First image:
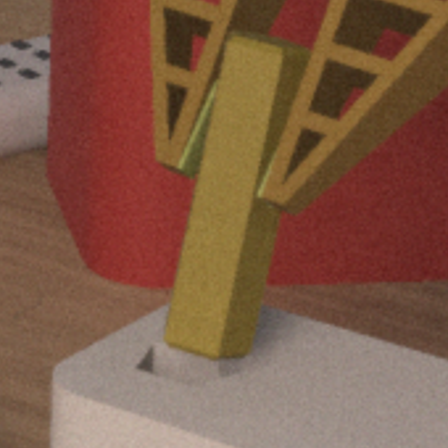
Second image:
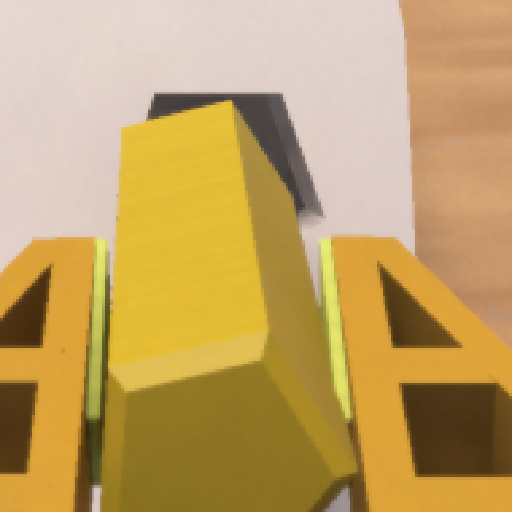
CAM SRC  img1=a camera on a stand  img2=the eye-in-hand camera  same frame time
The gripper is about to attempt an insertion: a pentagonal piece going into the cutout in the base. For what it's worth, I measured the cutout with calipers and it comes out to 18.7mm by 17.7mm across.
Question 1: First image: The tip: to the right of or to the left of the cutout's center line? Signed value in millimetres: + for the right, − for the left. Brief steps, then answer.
Tip at [201, 349], cutout at [189, 362]
Gap along the axis ≈ 3.2 mm
Pushed straight in, it lands at [200, 366]
Its miss has a component of 11.4 px to the right
Scale that way ≈ 5.85 px/mm
Offset = 11.4 / 5.85 = 1.9 mm
=> 1.9

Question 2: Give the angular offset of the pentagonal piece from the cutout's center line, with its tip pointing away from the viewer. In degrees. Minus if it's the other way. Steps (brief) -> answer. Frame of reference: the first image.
If it were straight, the pentagonal piece would be seen about 67° from end-on
It's seen about 78° from end-on
Its tail end leans 78 - 67 = 11° away from the viewer, so its tip points toward the viewer
=> -11

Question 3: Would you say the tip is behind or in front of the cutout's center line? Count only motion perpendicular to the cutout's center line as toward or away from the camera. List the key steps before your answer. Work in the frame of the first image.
Tip at [201, 349], cutout at [189, 362]
Gap along the axis ≈ 3.2 mm
Pushed straight in, it lands at [200, 366]
Its miss has a component of 3.3 px toward the viewer
Scale that way ≈ 2.39 px/mm
Offset = 3.3 / 2.39 = 1.4 mm
=> in front

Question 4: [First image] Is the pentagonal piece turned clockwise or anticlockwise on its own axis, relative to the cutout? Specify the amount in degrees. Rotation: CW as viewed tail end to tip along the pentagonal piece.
14° anticlockwise

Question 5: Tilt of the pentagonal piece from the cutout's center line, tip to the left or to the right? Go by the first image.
left
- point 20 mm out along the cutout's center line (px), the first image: [194, 253]
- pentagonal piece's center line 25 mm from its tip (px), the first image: [232, 207]
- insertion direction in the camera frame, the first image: [-0.03, 0.97, 0.22]
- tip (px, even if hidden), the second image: [195, 184]
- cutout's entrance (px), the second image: [220, 184]
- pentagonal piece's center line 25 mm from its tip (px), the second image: [203, 288]
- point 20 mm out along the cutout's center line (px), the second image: [238, 197]
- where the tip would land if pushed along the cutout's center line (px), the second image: [193, 182]
